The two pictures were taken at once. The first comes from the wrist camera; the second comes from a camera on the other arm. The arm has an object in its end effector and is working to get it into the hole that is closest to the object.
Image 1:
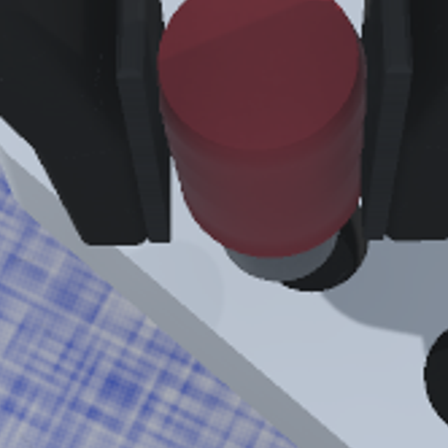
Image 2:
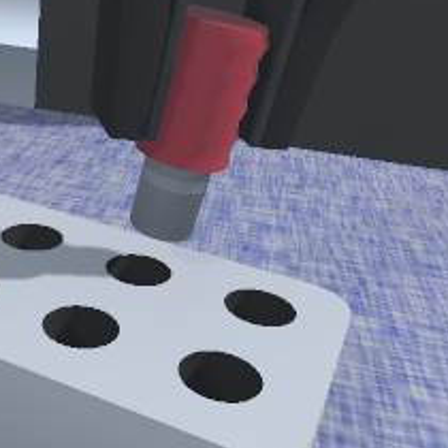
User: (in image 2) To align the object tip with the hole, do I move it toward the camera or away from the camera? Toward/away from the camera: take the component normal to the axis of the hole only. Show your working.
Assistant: Image 2: tip at [160, 226], hole at [138, 269]
Image 1: tip at [279, 226], hole at [310, 233]
Let g be the gap along the axis, d the offset away from image 2's camera, and s the offset to the right in image 2
s ≈ 3.5 mm
In image 2 it looks 10.0 mm out along the axis: 0.89 g + 0.47 d - 0.01 s = 10.0
In image 1 it looks -0.1 mm out along the axis: 0.28 g - 0.96 d + 0.08 s = -0.1
Solving: g = 9.6 mm, d = 3.2 mm
Final answer: Toward
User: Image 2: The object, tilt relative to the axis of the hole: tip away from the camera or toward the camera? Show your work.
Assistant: Tip at [160, 226]
30 mm back along its center line: [198, 95]
If it were straight, that would be at [179, 91]
The difference has a component of 1.0 px toward the camera
At about 1.16 px/mm, that's 1.0 / 1.16 = 0.9 mm
Its tail end leans asin(0.9 / 30) = 2° that way, so its tip points away from the camera
Final answer: Away
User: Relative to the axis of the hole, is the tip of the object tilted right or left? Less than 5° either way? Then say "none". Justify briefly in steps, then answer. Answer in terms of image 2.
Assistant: Tip at [160, 226]
30 mm back along its center line: [198, 95]
If it were straight, that would be at [179, 91]
The difference has a component of 18.4 px right
At about 5.03 px/mm, that's 18.4 / 5.03 = 3.7 mm
Its tail end leans asin(3.7 / 30) = 7° that way, so its tip points left
Final answer: Left
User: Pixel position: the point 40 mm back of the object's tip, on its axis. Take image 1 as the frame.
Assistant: [260, 81]
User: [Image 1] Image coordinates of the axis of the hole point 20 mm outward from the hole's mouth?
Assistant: [324, 185]
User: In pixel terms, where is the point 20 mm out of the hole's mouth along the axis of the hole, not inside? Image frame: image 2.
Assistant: [149, 185]
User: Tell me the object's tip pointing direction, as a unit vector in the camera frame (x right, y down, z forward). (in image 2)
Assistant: [-0.20, 0.85, 0.48]
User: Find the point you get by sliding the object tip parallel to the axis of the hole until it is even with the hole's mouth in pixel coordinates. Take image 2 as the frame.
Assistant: [154, 265]
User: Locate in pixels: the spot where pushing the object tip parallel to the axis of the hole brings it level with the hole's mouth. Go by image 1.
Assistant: [274, 247]
